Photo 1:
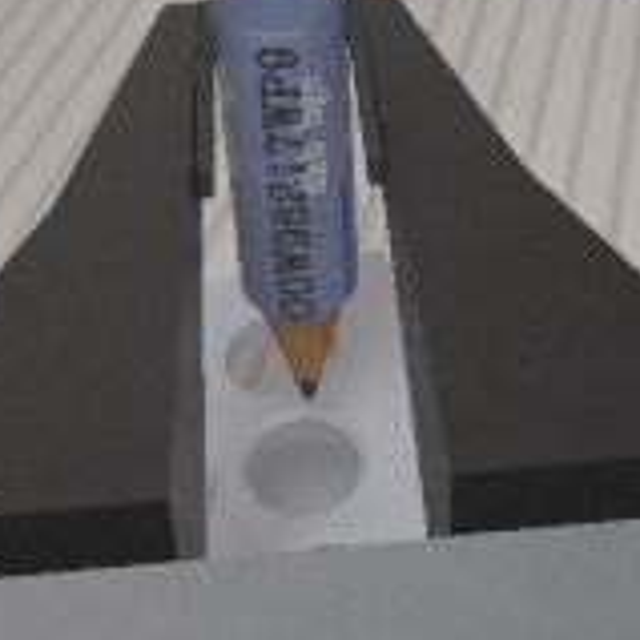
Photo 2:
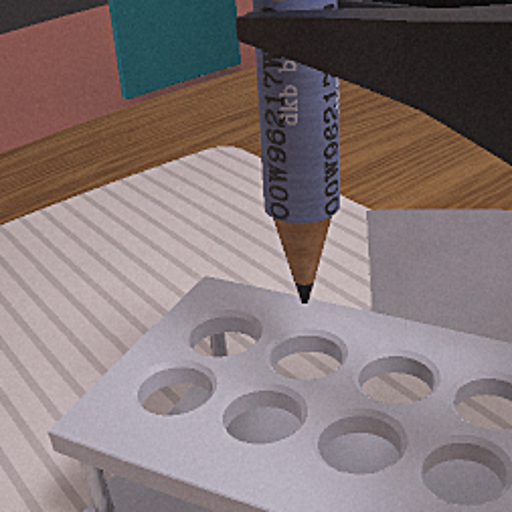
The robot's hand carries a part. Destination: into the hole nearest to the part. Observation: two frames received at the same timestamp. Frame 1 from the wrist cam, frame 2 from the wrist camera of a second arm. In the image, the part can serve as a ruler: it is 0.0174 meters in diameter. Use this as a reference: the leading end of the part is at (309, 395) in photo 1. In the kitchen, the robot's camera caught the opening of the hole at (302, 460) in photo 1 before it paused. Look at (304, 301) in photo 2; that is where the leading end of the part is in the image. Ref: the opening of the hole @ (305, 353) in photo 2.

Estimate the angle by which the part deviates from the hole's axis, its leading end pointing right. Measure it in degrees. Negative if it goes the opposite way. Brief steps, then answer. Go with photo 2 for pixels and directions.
Leading end at (304, 301)
50 mm back along its center line: (298, 107)
If it were straight, that would be at (294, 109)
The difference has a component of 4.3 px right
At about 4.64 px/mm, that's 4.3 / 4.64 = 0.9 mm
Its tail end leans asin(0.9 / 50) = 1° that way, so its leading end points left
=> -1
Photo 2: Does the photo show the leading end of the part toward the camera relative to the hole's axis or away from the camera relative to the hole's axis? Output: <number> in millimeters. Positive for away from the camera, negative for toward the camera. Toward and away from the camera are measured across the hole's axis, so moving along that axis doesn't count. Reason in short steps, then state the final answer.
Photo 2: leading end at (304, 301), hole at (305, 353)
Photo 1: leading end at (309, 395), hole at (302, 460)
Let g be the gap along the axis, d the offset away from photo 2's camera, and s the offset to the right in photo 2
s ≈ 0.4 mm
In photo 2 it looks 12.6 mm out along the axis: 0.8 g + 0.61 d = 12.6
In photo 1 it looks 2.3 mm across the axis (right is positive): 0.86 d + 0.51 s = 2.3
Solving: g = 13.9 mm, d = 2.4 mm
=> 2.4
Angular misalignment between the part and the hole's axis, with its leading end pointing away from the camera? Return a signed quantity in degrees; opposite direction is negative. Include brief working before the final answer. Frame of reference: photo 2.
If it were straight, the part would be seen about 56° from end-on
It's seen about 57° from end-on
Its tail end leans 57 - 56 = 1° away from the camera, so its leading end points toward the camera
=> -1
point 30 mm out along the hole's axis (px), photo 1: (286, 330)
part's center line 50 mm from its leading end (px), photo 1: (290, 151)
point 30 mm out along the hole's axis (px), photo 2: (300, 250)
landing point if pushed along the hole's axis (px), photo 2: (307, 347)
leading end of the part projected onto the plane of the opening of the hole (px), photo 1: (315, 453)
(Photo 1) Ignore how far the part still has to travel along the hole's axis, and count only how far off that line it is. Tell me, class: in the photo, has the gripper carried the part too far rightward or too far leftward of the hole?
It has carried it too far rightward.
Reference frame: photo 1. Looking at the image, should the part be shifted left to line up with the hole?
Yes
